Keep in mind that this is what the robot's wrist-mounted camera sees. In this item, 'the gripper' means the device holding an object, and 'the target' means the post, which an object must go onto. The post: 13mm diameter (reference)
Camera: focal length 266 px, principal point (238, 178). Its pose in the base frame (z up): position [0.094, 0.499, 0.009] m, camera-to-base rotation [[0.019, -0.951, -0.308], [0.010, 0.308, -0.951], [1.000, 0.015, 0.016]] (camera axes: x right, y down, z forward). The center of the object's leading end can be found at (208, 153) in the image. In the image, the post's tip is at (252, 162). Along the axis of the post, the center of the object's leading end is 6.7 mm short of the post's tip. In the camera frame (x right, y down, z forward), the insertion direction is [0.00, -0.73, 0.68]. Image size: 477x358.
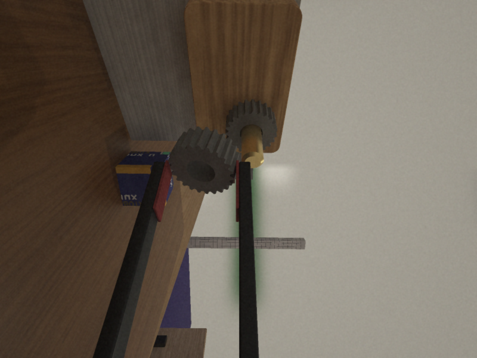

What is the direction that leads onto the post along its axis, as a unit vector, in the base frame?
[0.49, -0.87, 0.00]

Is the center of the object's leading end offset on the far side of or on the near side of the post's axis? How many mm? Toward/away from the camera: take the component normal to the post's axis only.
near side, 12.1 mm

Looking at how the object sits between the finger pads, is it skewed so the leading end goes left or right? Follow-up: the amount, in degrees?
right, 12°

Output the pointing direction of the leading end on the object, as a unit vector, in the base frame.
[0.48, -0.85, 0.21]

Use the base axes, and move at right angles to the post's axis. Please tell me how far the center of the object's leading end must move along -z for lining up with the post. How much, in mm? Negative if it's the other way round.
-24.1

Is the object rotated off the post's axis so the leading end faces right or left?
right

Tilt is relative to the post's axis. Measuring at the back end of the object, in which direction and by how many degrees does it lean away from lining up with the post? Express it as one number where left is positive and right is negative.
+12°

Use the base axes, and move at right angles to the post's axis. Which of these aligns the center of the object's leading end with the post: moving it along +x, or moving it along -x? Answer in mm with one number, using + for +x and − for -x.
-10.9

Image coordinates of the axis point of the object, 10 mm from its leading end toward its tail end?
(202, 166)

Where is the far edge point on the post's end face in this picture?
(252, 168)

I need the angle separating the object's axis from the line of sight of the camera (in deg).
45°

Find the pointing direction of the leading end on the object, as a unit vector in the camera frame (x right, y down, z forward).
[0.21, -0.72, 0.66]

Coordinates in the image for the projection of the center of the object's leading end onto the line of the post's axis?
(253, 170)

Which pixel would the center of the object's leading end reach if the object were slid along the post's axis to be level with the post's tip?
(209, 144)
